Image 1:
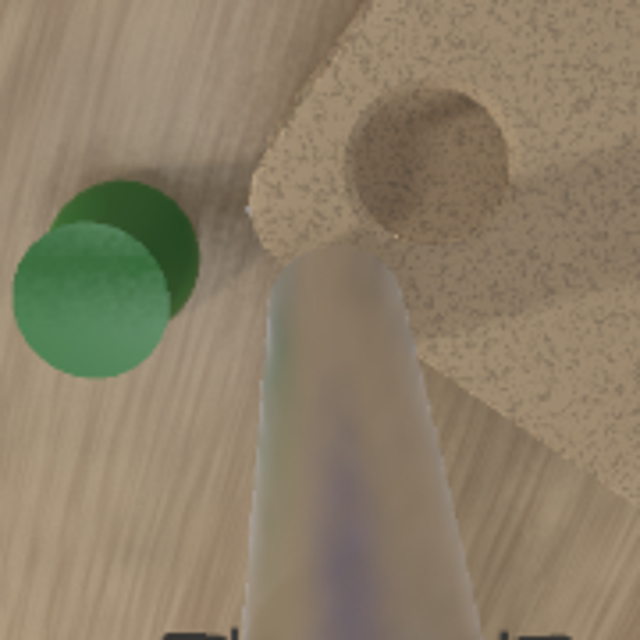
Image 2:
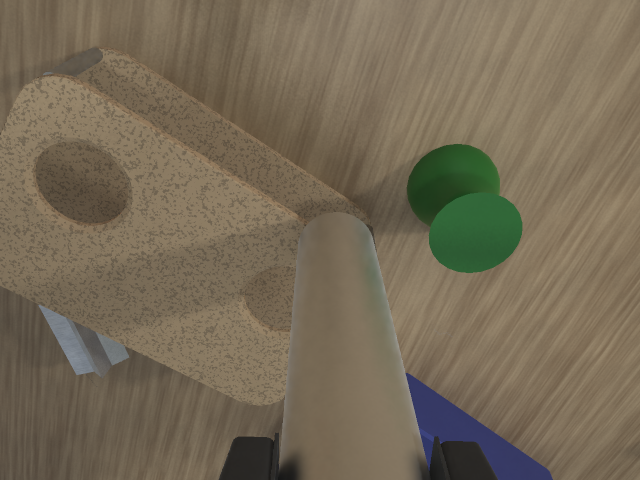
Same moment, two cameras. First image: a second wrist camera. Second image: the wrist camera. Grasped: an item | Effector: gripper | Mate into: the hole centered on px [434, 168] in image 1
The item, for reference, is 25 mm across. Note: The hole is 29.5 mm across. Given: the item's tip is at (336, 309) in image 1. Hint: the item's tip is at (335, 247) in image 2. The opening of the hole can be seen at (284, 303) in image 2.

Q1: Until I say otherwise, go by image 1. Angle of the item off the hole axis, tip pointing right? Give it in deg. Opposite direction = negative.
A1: +1
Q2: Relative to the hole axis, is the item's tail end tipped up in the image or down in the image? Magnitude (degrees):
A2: Down, 8°
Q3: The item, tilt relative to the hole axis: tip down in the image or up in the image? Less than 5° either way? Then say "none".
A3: Up
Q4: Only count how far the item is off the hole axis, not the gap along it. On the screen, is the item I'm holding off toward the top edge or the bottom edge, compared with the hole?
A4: bottom
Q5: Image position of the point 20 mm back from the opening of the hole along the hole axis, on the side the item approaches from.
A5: (451, 184)
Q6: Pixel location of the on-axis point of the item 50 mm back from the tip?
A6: (347, 455)
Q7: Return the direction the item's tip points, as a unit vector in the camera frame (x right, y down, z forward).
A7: [-0.02, -0.38, 0.93]
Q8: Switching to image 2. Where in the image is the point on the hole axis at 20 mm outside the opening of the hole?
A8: (280, 340)
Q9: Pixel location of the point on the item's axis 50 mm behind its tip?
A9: (342, 331)
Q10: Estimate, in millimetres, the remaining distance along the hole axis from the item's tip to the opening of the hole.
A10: 3.6 mm
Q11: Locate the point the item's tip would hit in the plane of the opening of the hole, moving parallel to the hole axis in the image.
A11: (335, 242)
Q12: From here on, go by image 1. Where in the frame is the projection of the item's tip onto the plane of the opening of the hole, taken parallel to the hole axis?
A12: (335, 303)
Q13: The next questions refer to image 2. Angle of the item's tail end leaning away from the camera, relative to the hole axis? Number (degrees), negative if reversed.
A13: -8
